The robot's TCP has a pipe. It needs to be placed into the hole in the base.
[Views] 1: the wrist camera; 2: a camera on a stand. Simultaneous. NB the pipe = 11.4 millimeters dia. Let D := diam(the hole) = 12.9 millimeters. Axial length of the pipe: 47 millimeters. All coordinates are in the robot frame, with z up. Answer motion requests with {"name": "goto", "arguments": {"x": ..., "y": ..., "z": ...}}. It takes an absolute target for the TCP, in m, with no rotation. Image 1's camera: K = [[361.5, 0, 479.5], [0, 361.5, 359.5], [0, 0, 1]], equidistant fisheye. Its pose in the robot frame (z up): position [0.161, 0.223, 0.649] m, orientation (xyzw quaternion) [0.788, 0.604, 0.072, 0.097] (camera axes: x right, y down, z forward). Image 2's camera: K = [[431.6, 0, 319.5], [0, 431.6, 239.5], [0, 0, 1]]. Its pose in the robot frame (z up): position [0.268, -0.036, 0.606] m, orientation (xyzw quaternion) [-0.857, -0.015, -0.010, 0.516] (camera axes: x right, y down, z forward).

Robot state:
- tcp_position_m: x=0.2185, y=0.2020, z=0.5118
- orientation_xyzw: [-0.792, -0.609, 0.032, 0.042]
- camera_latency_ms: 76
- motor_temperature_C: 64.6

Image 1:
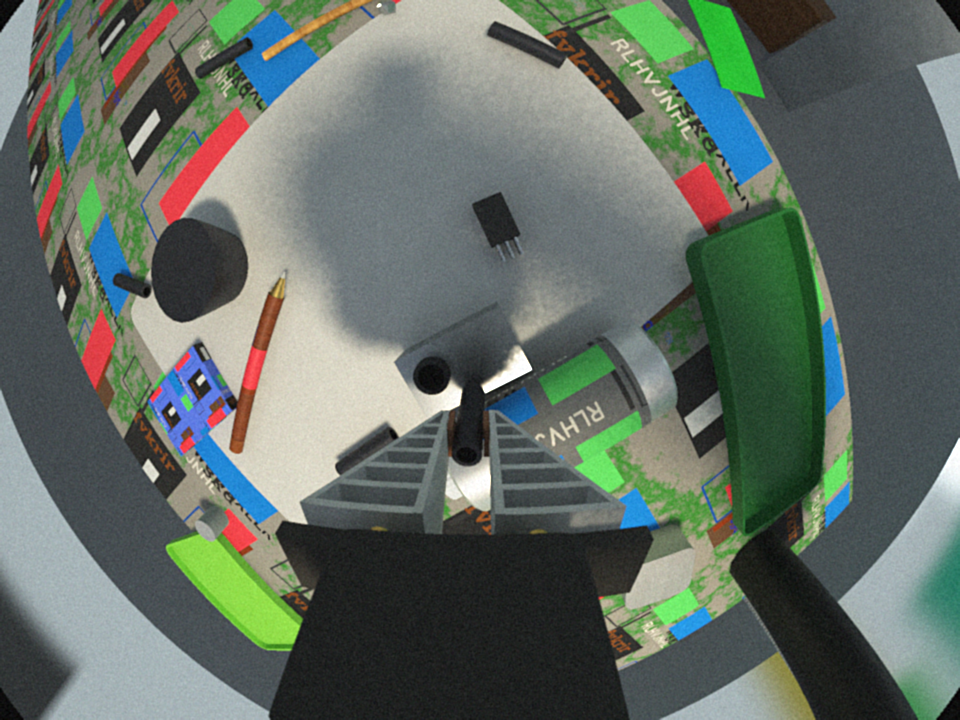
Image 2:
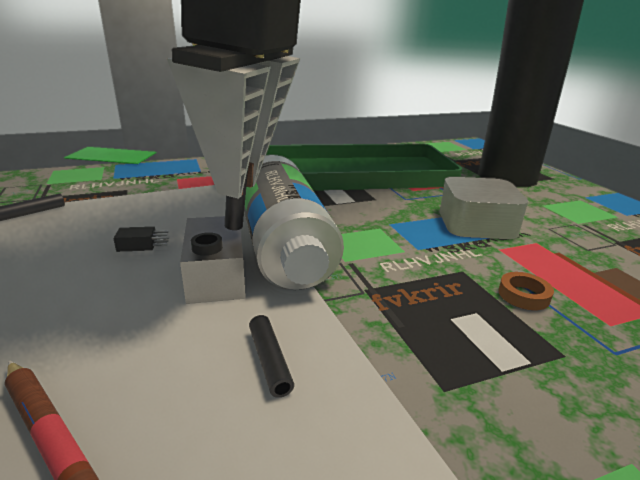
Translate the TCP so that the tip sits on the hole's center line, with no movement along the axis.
{"name": "goto", "arguments": {"x": 0.2058, "y": 0.1847, "z": 0.5118}}
